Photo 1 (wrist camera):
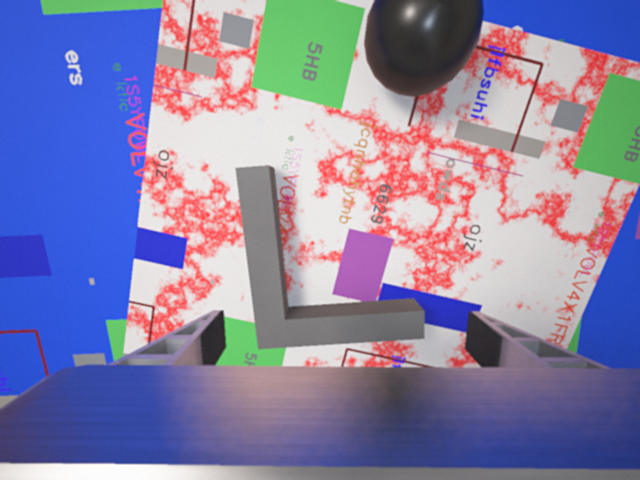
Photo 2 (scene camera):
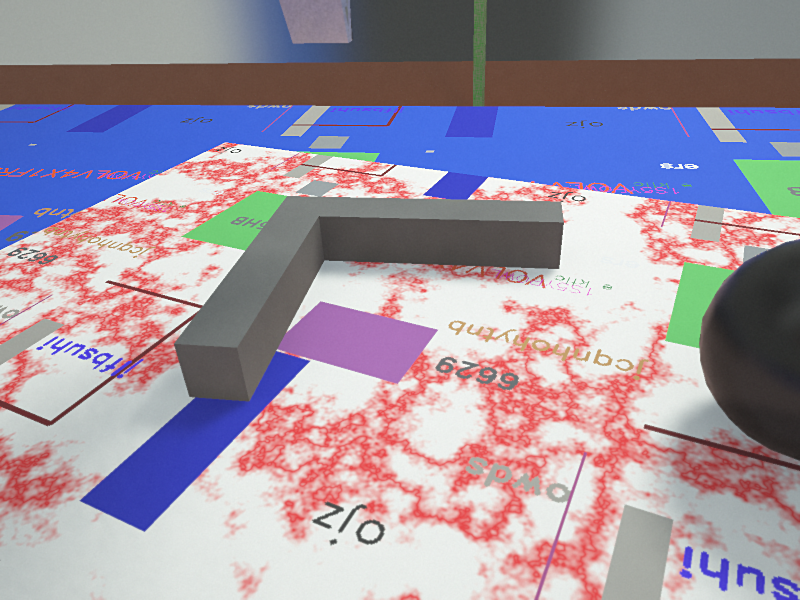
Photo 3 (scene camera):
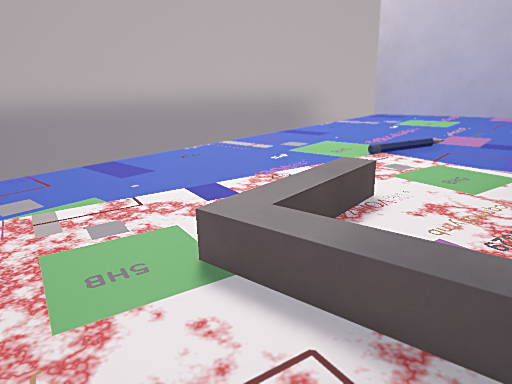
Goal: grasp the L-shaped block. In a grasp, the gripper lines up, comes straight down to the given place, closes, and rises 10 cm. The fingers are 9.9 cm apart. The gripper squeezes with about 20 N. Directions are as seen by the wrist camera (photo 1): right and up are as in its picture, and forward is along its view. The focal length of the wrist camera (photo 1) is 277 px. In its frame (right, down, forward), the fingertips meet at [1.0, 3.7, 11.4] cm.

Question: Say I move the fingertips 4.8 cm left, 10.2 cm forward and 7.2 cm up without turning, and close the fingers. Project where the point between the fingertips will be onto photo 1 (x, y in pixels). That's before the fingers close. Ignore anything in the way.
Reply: [272, 195]

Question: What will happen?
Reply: It's held firmly, and lifts cleanly.
